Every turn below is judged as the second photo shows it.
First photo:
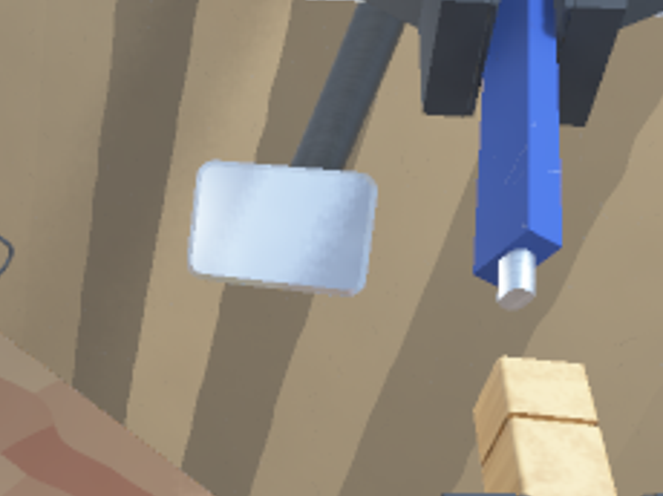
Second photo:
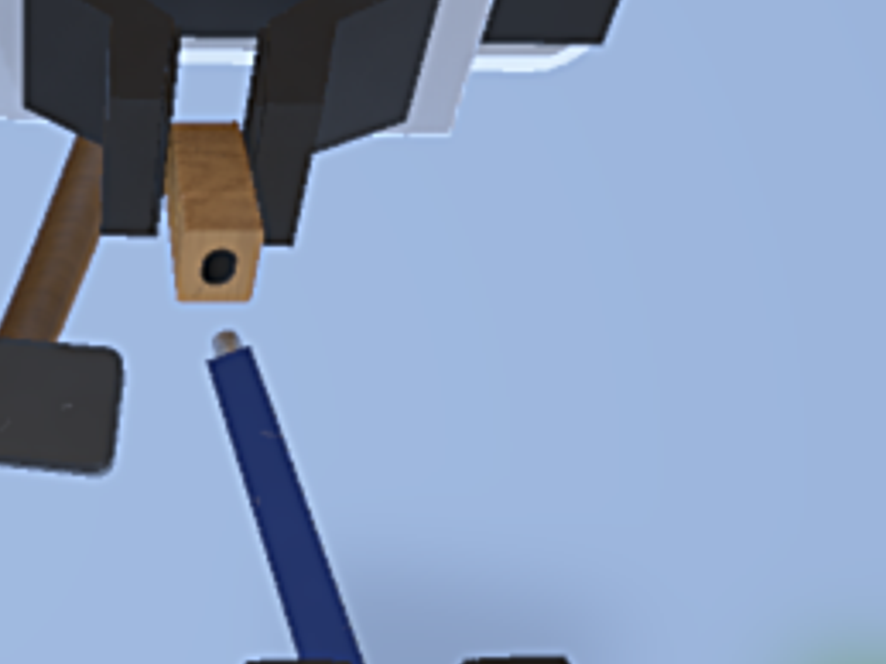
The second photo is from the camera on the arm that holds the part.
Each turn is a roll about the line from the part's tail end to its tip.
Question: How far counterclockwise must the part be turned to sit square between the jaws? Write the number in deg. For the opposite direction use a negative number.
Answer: -28.3

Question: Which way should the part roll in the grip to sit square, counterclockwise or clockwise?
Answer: clockwise
